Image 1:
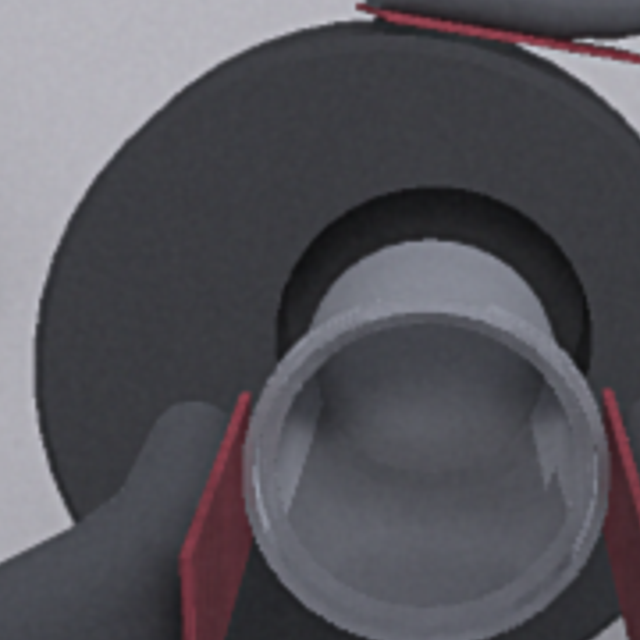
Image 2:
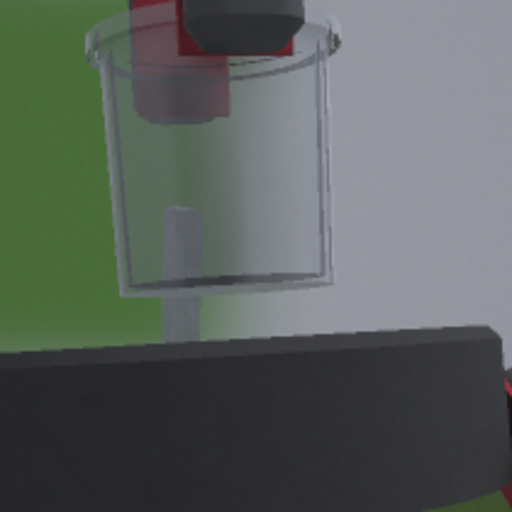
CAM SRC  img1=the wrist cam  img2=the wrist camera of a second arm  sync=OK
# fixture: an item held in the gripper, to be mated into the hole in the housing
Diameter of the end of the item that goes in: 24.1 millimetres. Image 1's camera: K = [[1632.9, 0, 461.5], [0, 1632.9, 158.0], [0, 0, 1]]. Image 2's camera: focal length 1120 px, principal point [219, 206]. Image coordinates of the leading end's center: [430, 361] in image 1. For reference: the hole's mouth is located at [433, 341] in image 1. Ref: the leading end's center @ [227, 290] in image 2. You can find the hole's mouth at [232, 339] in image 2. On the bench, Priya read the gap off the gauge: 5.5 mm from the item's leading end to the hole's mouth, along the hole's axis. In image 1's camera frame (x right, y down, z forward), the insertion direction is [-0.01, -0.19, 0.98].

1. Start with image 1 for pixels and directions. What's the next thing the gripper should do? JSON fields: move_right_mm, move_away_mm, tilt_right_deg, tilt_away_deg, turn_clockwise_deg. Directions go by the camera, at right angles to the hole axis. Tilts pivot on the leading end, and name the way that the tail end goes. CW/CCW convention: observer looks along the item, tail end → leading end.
{"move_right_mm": 0.3, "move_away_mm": -0.2, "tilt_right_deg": 0, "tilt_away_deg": 0, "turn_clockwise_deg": 0}

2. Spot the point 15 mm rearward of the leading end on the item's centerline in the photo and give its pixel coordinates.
[428, 414]

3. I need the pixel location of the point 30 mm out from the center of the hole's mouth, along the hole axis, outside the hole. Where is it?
[430, 452]

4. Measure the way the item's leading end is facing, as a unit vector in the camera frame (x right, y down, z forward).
[-0.01, -0.19, 0.98]

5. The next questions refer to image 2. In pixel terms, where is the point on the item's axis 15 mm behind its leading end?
[219, 158]

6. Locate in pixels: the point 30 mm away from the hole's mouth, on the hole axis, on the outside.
[217, 76]

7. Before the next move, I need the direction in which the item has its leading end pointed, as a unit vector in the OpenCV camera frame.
[0.06, 0.99, -0.12]

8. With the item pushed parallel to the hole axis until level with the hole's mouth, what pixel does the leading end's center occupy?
[230, 339]

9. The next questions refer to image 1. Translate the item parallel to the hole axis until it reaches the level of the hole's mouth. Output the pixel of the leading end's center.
[431, 343]

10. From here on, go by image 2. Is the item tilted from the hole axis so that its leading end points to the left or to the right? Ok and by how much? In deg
0.0°
